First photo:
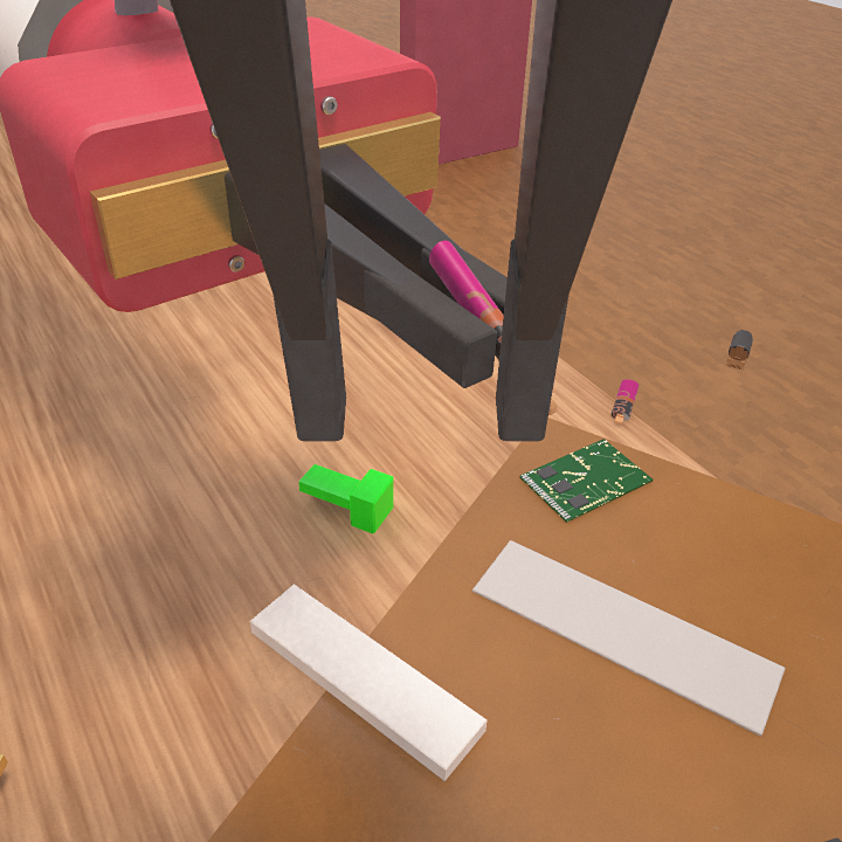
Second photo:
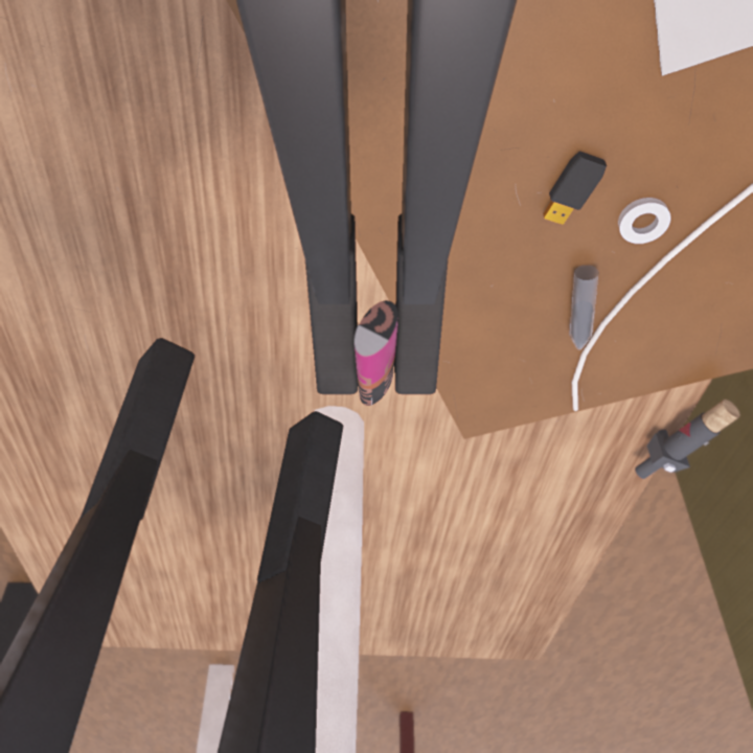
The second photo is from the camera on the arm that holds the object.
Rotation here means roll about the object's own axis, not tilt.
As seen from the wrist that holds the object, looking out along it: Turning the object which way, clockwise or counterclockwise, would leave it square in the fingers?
counterclockwise
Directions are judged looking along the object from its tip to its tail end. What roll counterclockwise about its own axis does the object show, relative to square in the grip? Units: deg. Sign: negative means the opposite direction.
28
